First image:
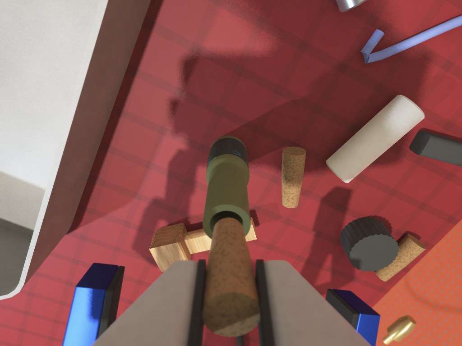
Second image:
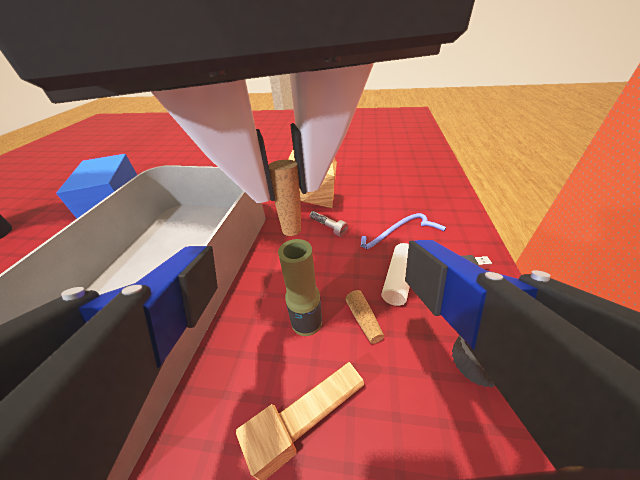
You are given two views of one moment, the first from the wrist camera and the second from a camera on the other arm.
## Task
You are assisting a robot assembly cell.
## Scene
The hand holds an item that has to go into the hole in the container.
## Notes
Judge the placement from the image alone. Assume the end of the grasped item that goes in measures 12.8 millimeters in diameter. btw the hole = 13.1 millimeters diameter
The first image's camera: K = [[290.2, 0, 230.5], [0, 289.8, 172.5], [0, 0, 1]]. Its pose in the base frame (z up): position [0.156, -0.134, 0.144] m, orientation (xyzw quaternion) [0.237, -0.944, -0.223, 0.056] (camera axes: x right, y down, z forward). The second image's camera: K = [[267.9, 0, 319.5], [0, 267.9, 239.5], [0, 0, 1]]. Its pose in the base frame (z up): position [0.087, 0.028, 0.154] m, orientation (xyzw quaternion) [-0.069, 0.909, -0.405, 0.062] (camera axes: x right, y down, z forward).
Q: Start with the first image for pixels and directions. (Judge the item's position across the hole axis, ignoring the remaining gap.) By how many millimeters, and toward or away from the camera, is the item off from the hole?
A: 5 mm toward the camera.
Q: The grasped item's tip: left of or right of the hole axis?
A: Right
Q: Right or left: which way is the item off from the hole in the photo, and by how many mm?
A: Right, 1 mm
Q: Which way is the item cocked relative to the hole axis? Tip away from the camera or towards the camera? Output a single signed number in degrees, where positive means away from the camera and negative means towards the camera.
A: 6
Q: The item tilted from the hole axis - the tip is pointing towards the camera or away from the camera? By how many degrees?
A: Away, 6°
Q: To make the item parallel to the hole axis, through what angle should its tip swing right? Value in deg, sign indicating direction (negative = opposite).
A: 2
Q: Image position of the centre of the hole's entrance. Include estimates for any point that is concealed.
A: (226, 224)
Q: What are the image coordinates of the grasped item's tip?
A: (228, 230)
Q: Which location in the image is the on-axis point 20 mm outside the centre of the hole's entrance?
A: (225, 262)
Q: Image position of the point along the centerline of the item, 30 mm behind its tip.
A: (230, 295)
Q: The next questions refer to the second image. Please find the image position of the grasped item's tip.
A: (291, 230)
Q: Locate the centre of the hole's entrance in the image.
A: (295, 250)
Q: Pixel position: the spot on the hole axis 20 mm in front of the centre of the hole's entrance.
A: (290, 221)
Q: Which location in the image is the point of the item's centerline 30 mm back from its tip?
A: (284, 177)
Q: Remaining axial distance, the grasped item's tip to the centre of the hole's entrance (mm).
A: 10 mm
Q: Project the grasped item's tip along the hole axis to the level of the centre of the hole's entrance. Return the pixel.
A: (294, 244)
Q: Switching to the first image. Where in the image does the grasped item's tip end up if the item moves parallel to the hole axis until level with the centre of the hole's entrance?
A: (228, 213)
